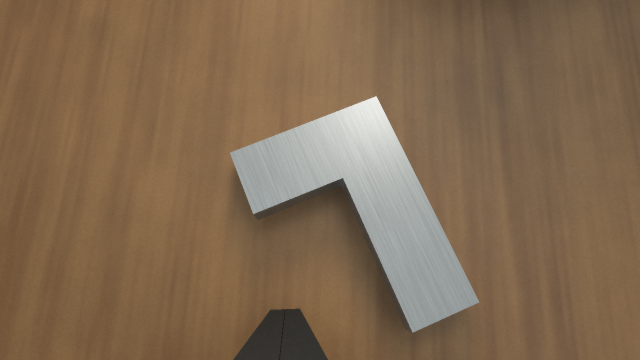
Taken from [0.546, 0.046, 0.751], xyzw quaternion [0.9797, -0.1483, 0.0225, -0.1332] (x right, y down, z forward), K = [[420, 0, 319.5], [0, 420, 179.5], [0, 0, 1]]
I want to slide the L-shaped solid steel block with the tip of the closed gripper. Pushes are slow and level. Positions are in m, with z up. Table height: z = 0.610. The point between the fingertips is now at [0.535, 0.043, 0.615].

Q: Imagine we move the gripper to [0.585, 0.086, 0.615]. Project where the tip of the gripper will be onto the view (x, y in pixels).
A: [392, 147]

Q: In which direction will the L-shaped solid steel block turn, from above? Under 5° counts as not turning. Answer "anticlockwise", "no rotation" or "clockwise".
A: anticlockwise

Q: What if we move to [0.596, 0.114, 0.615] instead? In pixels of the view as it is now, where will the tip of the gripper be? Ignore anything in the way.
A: [392, 69]
